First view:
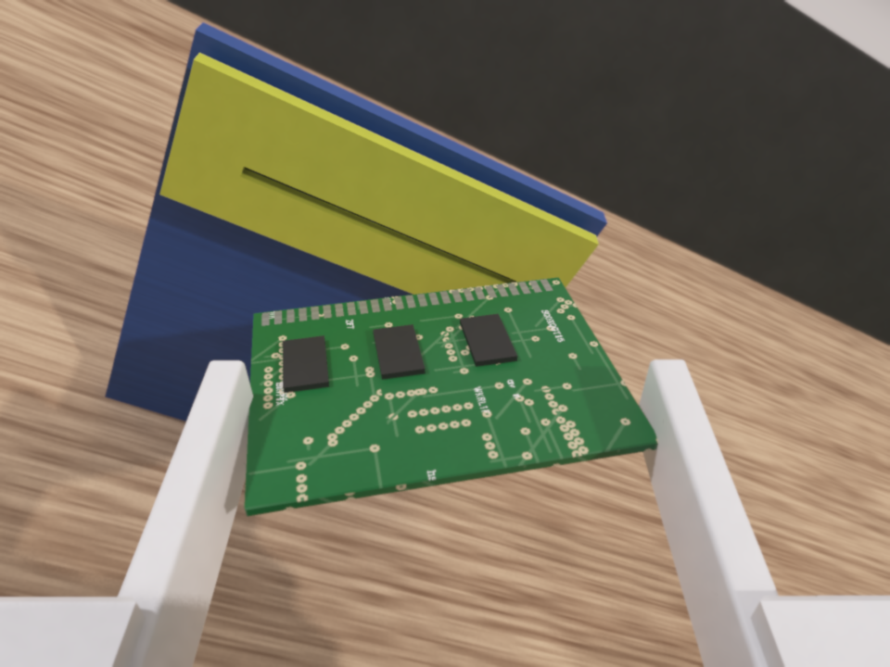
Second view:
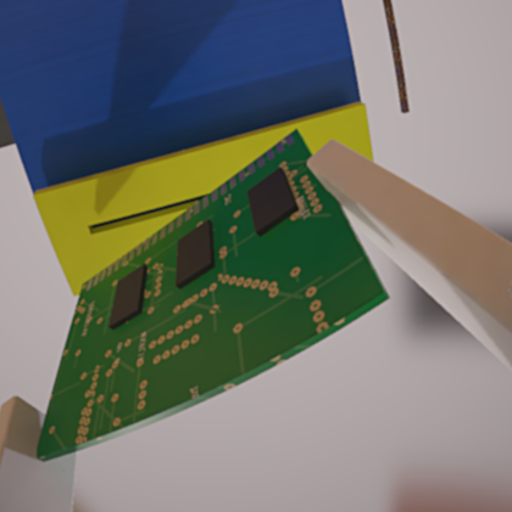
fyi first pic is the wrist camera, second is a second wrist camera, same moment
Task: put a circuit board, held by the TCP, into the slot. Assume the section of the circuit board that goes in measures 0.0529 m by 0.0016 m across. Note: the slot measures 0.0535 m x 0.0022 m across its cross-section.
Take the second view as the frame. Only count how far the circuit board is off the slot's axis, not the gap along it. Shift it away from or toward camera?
Away
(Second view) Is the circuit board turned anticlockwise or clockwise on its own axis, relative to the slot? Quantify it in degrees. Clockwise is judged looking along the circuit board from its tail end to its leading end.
27° anticlockwise
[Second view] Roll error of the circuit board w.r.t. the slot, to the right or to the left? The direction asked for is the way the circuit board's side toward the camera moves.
Left
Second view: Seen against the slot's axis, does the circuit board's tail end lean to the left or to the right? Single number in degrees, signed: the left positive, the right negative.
9
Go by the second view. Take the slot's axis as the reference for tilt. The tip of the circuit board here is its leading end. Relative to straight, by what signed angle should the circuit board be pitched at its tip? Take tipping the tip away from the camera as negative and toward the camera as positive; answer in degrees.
-8°
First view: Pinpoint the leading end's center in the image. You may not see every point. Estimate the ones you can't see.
(411, 297)
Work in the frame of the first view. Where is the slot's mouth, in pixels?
(386, 231)
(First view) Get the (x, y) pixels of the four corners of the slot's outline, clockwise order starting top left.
(244, 166), (516, 280), (510, 288), (241, 177)
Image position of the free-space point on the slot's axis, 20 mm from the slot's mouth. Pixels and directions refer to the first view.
(378, 299)
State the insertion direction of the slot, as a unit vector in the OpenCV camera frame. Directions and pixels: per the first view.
[0.00, -0.65, 0.76]
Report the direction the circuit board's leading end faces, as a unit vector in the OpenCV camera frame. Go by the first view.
[-0.20, -0.59, 0.78]
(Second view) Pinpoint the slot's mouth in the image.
(210, 197)
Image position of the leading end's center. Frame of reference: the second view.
(180, 218)
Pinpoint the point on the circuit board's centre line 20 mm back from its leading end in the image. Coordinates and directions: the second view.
(177, 291)
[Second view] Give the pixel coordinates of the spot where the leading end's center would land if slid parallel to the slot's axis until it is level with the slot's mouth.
(175, 194)
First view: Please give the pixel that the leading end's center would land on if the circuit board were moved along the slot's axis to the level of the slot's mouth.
(414, 256)
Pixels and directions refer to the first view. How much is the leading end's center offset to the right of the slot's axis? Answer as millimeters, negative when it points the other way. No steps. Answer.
5
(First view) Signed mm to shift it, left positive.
5 mm
